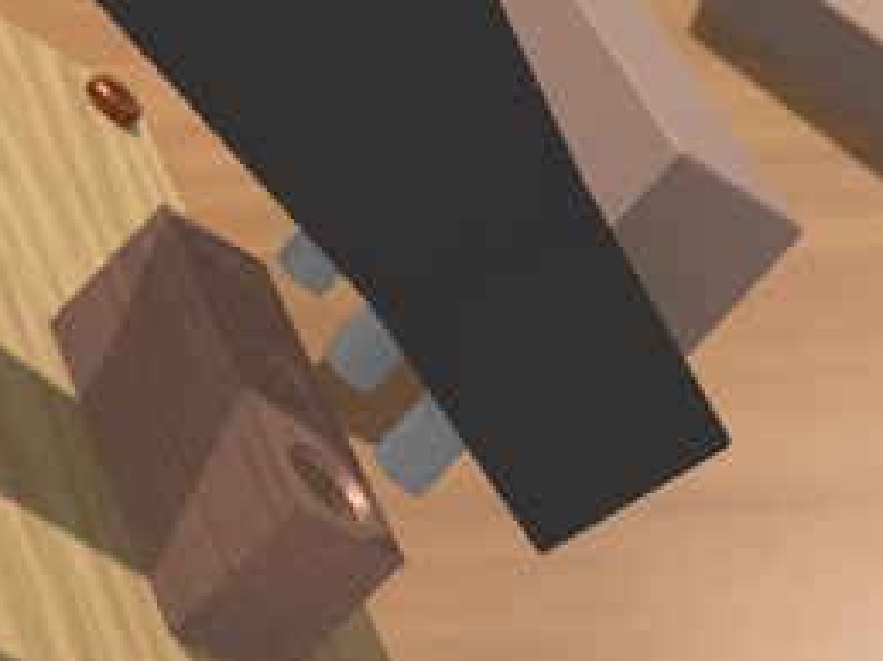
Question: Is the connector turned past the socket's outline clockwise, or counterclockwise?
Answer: clockwise

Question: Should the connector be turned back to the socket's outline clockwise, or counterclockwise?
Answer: counterclockwise

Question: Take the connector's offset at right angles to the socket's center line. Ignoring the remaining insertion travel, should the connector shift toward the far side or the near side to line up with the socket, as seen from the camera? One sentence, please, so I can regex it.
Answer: It should shift toward the far side.

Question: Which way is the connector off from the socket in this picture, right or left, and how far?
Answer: Right, 3.2 mm

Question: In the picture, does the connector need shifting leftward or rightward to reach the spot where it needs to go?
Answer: It needs shifting leftward.

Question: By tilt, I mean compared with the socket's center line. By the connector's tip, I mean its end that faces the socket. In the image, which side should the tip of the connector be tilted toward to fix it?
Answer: Left
